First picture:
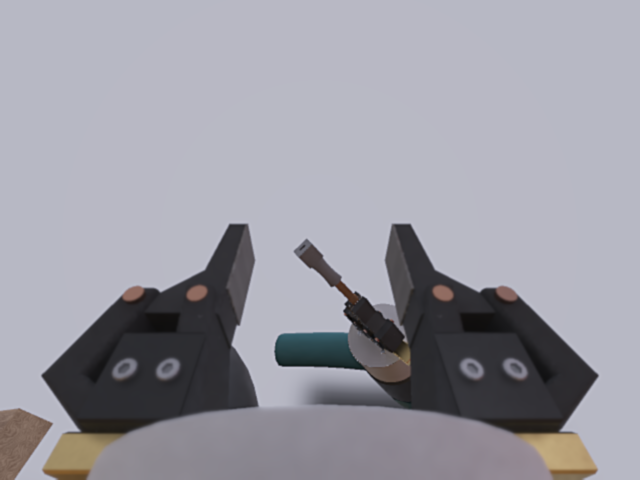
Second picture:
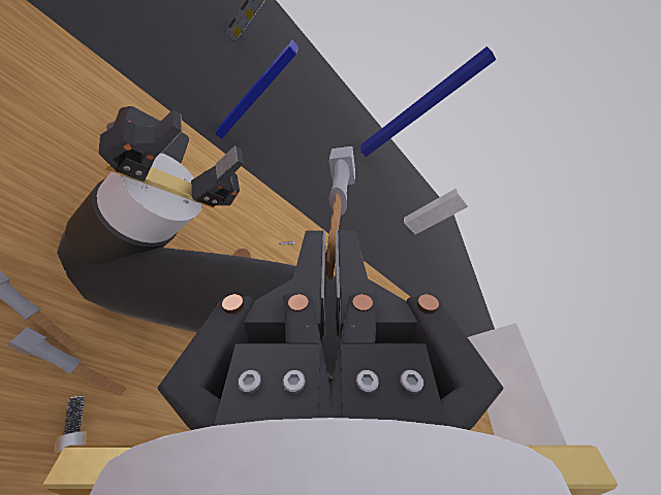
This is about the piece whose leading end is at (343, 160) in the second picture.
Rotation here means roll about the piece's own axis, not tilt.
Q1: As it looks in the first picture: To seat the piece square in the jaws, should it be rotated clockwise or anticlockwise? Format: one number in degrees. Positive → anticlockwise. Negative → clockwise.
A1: 9.2

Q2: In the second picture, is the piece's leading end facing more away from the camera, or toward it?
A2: away
